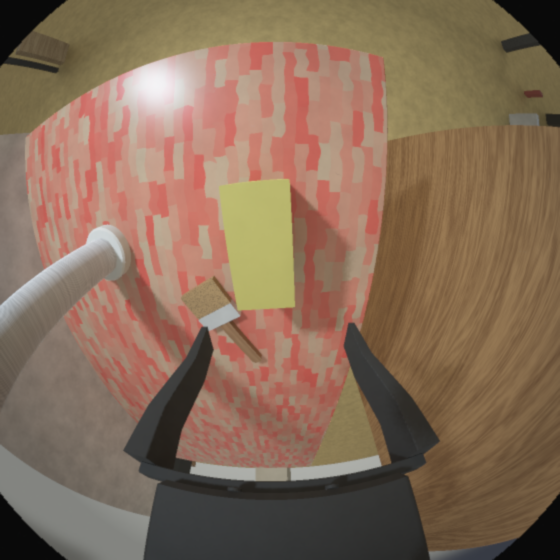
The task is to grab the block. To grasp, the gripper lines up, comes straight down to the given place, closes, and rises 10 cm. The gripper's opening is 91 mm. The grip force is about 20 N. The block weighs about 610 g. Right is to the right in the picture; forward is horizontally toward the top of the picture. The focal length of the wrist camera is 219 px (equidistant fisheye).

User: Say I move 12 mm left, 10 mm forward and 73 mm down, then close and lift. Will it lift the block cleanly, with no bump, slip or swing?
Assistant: No
